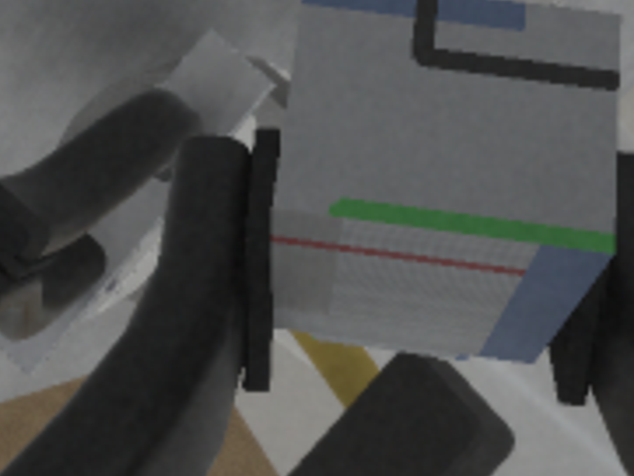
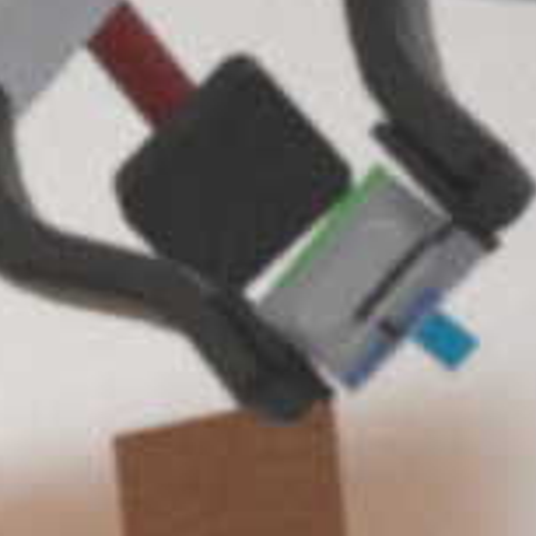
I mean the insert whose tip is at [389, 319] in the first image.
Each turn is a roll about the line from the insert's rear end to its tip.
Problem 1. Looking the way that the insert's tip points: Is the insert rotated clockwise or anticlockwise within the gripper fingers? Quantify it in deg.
Clockwise, 6°

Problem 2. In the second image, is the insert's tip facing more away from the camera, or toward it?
Toward
